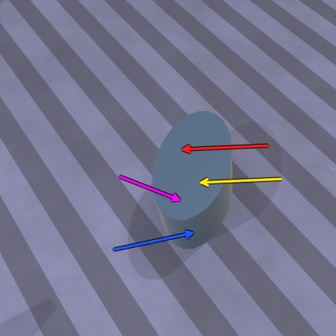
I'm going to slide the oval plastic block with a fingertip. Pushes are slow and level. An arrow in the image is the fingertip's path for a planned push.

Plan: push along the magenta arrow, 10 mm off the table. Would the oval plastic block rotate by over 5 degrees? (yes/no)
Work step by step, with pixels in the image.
The push goes from (120, 176) to (179, 199).
In the image, it goes mostly right.
The center of mass is at (195, 179). Projected to the push's height, it's at (197, 188).
The push's line passes below the center of mass.
Pushing right, below the center of mass, turns it counterclockwise.
Answer: yes
